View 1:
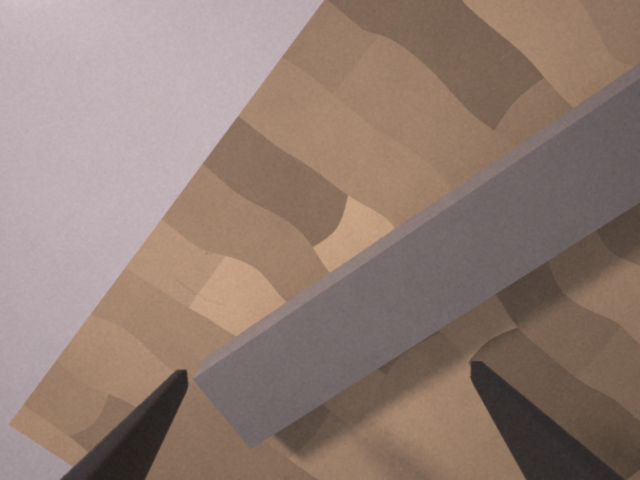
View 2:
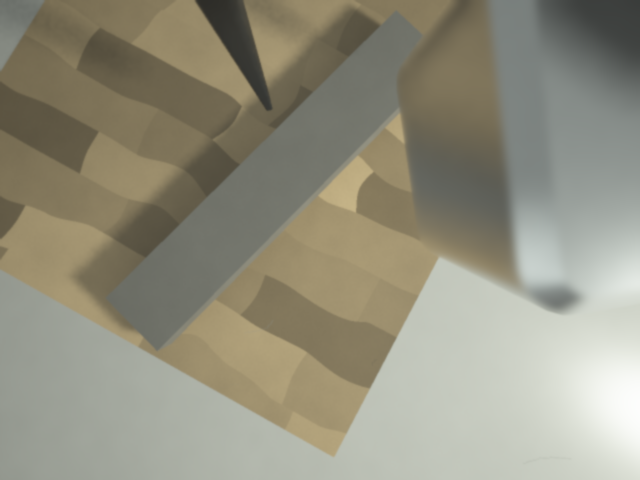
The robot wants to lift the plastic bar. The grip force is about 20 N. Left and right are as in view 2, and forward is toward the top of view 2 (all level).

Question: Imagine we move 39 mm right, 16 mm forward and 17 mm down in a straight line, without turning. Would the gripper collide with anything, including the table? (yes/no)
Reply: no
